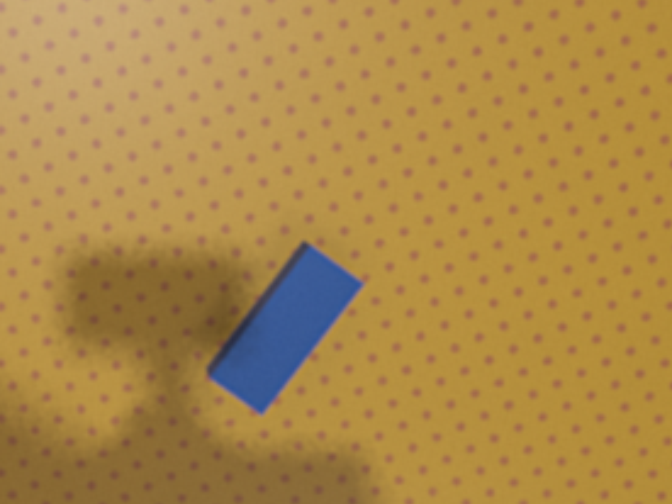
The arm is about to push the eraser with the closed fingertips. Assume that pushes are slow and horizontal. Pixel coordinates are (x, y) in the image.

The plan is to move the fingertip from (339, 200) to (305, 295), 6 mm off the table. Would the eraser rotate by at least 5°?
No.
